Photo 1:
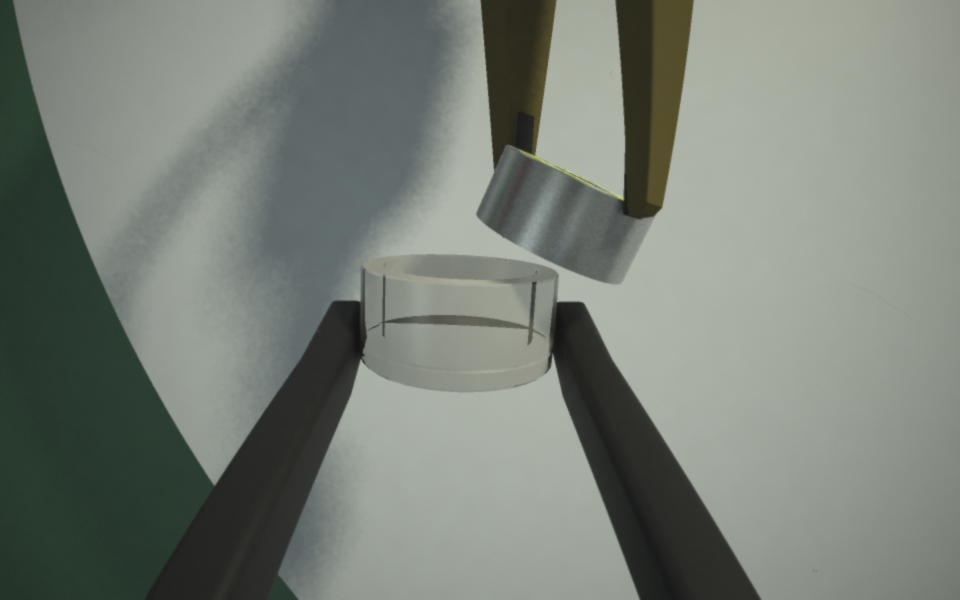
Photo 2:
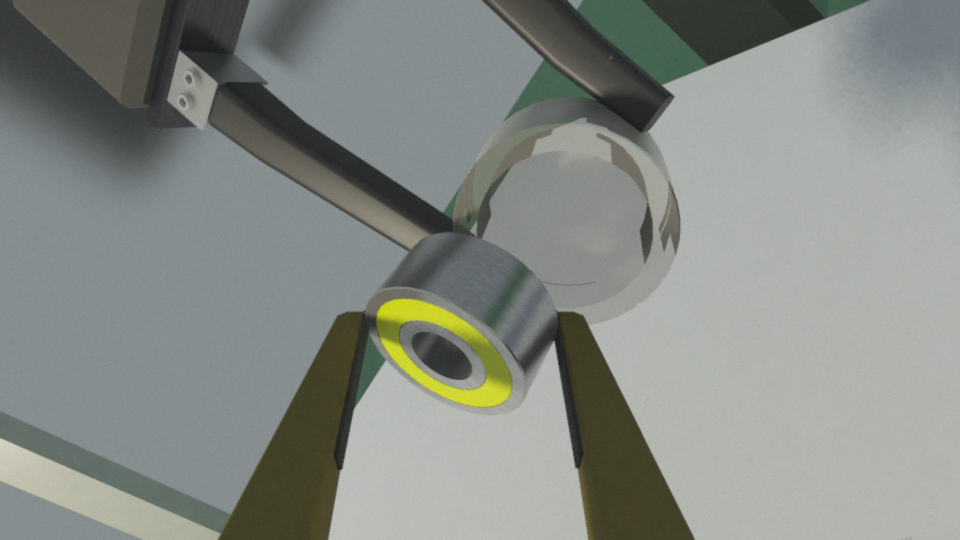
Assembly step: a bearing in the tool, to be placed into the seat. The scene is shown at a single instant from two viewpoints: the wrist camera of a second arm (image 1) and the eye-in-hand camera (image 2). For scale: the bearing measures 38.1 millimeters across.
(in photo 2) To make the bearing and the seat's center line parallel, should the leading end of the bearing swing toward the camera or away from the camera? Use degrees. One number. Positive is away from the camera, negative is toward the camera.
17

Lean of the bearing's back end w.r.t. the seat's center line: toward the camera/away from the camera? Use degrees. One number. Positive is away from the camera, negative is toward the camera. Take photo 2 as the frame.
17

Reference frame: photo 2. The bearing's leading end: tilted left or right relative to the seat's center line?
right

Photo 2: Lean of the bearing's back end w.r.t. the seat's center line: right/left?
left

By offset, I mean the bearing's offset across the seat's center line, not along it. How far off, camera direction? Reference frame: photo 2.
17 mm too far from the camera.

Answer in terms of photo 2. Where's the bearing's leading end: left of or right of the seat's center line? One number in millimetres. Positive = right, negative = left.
-15

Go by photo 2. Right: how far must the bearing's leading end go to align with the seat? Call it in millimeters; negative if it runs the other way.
15
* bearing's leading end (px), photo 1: (550, 245)
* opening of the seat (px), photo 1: (460, 266)
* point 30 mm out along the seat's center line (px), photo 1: (466, 145)
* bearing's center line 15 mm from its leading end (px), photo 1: (577, 188)
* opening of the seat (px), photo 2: (562, 235)
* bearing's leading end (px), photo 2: (479, 299)
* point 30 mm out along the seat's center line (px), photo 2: (552, 312)
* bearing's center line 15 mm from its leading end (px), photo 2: (446, 348)
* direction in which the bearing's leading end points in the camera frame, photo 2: [0.45, -0.64, 0.62]
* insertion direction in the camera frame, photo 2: [0.18, -0.50, 0.85]
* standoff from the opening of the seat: 7 mm
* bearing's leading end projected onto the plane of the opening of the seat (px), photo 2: (484, 283)
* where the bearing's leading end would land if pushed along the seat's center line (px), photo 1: (548, 275)

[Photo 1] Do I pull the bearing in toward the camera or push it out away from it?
Push it out away from the camera, 6 mm.
